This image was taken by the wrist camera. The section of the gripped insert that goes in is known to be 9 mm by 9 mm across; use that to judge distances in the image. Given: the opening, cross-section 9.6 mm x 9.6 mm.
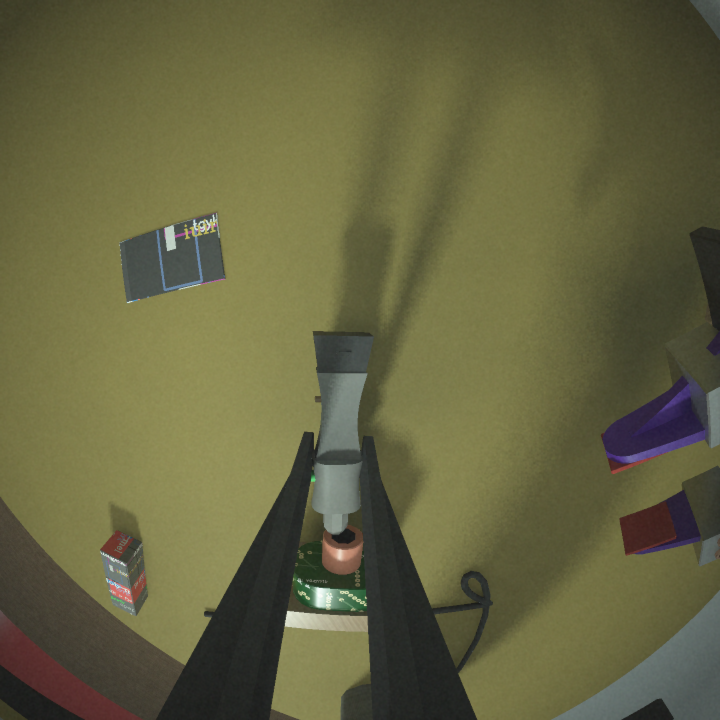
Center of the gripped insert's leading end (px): (335, 529)
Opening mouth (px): (343, 535)
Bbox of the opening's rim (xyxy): [331, 528, 355, 543]
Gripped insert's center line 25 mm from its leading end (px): (336, 478)
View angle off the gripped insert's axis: 49 degrees
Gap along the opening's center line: 2.3 mm
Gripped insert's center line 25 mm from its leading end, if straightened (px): (338, 477)
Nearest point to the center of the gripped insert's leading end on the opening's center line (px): (343, 531)
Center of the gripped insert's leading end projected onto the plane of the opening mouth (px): (334, 534)

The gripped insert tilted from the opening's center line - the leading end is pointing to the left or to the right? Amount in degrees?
1 degree right

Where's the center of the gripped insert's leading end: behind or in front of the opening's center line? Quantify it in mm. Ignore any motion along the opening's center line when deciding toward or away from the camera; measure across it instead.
0.7 mm behind

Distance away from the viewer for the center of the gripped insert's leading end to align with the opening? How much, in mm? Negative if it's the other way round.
-0.7

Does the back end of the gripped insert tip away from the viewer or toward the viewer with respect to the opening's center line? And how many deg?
2 degrees toward

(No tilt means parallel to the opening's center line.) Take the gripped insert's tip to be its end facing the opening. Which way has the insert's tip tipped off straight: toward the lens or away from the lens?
Away from the lens, by 2°.
